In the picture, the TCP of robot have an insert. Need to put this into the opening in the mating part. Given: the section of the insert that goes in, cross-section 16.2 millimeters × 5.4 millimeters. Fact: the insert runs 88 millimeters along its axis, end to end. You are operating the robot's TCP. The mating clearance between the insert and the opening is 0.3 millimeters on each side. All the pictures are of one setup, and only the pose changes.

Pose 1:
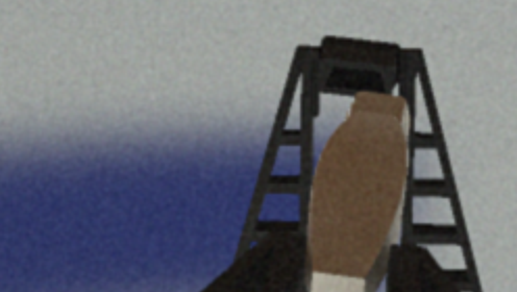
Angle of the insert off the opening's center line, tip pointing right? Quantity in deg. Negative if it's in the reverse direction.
3
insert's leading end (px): [380, 101]
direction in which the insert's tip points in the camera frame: [0.06, -0.32, 0.94]

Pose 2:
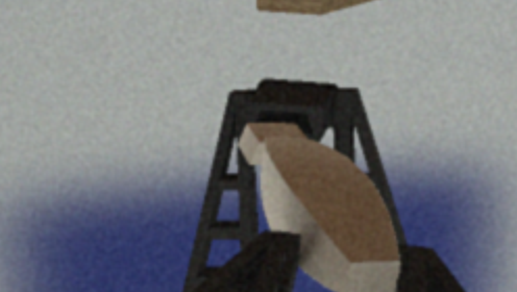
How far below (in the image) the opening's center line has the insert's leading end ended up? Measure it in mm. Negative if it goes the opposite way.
-2.8
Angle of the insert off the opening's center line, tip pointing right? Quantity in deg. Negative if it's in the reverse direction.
-24
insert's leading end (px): [268, 131]
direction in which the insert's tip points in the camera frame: [-0.33, -0.22, 0.92]

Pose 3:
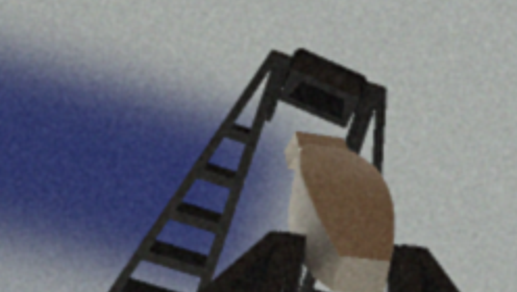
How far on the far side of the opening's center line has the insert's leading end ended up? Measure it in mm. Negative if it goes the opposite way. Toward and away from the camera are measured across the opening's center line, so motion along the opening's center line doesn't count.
3.7
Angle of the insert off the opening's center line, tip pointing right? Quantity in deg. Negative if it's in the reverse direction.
-8
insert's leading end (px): [316, 142]
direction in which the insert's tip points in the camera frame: [-0.18, -0.18, 0.97]

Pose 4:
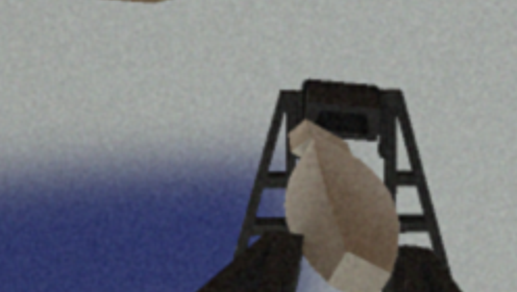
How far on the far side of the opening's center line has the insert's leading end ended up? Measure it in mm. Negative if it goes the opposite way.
-3.8
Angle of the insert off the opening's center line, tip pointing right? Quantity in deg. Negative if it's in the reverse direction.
-3
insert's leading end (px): [320, 137]
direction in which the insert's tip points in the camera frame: [-0.16, -0.19, 0.97]

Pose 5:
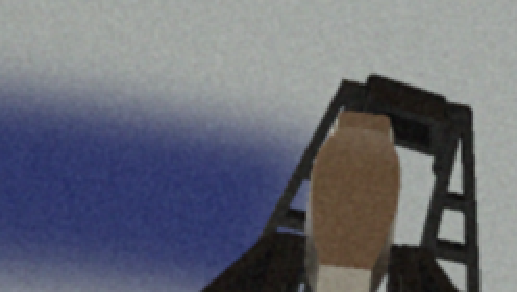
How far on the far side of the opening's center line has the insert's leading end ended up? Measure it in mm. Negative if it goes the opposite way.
-2.5
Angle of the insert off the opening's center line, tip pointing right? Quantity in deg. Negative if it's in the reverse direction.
0
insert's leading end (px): [363, 121]
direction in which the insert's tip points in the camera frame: [0.00, -0.25, 0.97]

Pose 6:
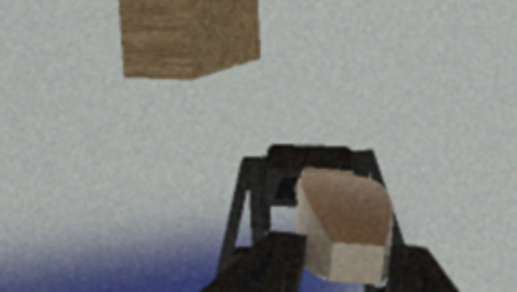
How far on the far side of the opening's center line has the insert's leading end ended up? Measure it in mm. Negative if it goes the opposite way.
-3.8
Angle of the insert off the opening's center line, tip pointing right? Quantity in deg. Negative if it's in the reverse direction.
-4
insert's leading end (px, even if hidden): [326, 178]
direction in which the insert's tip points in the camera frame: [-0.14, -0.04, 0.99]

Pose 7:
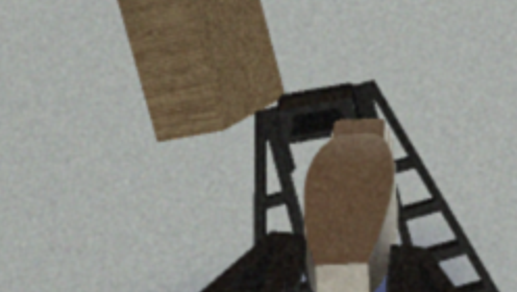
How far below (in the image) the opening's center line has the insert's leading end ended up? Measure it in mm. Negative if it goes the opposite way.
-2.7
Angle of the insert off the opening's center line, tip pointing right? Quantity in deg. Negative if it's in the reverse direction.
3
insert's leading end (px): [360, 127]
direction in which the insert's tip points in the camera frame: [-0.01, -0.23, 0.97]
